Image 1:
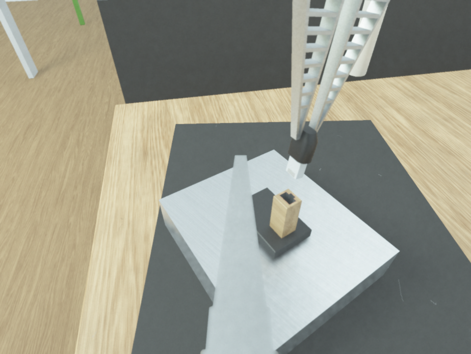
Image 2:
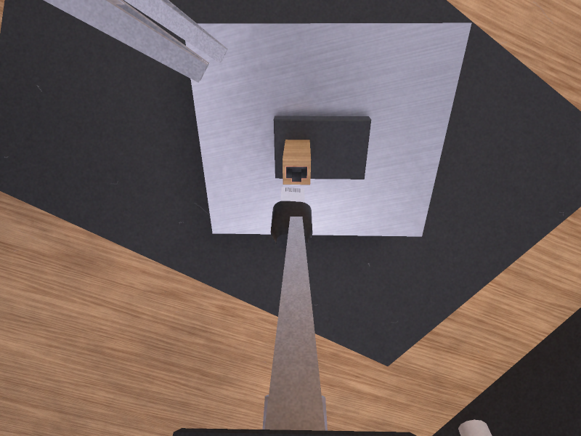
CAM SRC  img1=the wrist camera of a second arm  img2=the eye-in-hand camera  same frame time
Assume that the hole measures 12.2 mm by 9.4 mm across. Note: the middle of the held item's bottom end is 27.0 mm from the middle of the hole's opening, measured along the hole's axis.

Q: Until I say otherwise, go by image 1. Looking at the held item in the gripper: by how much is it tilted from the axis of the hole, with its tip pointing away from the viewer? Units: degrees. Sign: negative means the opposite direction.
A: -7
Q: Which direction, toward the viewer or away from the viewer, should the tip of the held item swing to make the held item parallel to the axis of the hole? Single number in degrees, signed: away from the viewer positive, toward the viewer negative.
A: +7
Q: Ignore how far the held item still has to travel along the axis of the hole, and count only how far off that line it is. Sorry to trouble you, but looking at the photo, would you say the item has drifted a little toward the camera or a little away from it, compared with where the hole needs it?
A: toward
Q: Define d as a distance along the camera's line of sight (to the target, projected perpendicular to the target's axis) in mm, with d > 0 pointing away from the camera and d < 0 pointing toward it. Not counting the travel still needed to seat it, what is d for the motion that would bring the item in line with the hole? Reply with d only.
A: 1.1
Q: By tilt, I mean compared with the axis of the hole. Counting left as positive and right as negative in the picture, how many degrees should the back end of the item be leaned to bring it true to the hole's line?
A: 5°
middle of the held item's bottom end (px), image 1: (294, 174)
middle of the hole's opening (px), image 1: (287, 198)
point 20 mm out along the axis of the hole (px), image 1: (291, 179)
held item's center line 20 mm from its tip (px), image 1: (301, 151)
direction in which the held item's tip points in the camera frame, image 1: [-0.13, 0.79, 0.60]
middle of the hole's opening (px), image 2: (296, 172)
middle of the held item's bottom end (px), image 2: (292, 192)
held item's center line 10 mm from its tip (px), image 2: (292, 204)
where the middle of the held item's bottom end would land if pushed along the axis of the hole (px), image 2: (293, 172)
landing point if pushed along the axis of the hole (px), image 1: (289, 199)
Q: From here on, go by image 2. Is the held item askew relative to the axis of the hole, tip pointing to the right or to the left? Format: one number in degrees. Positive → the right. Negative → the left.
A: -1
